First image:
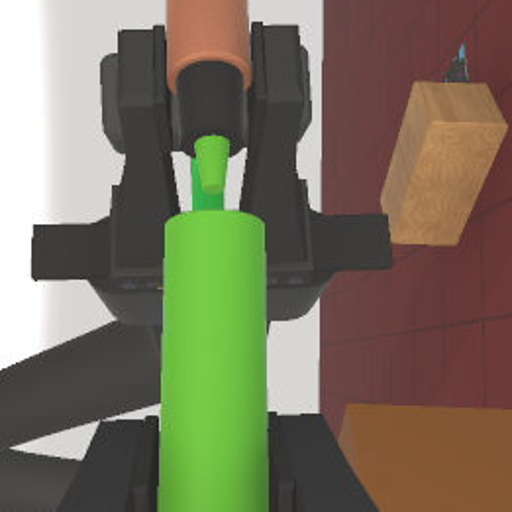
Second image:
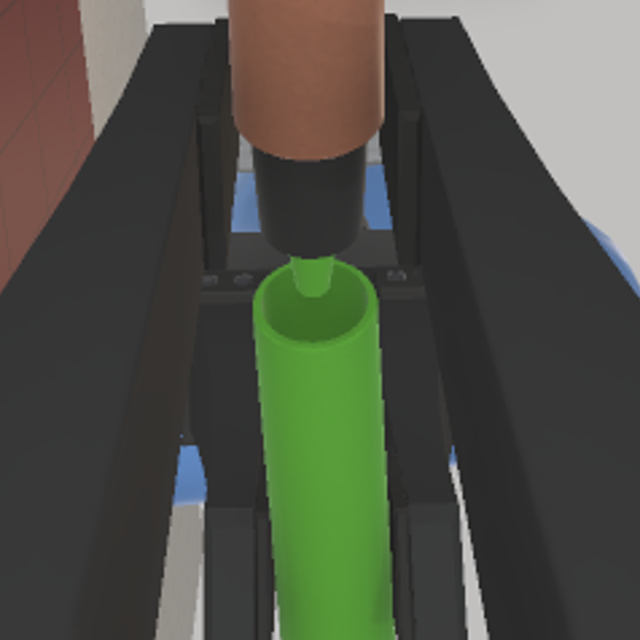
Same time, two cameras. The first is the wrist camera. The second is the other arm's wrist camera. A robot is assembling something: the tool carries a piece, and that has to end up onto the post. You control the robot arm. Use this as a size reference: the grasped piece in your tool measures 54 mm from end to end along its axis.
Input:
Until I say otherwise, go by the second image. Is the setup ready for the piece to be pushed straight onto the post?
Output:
No. Tilt the piece's rear end 2.3° left and 5.0° away from the camera, pivoting on its leading end. Shift the piece 7.6 mm toward the camera. Then push it straight on.
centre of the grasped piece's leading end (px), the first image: (214, 225)
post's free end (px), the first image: (213, 189)
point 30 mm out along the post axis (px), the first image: (220, 365)
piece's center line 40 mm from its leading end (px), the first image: (213, 503)
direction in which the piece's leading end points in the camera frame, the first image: [0.01, -0.97, 0.24]
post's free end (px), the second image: (312, 283)
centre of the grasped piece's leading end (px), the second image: (314, 299)
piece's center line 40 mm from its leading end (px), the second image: (332, 567)
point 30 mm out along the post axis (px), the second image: (317, 487)
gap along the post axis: 9.9 mm
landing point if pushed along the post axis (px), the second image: (312, 232)
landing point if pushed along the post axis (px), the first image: (212, 167)
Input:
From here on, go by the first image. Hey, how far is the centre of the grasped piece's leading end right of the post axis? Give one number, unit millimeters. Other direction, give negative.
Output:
0.0
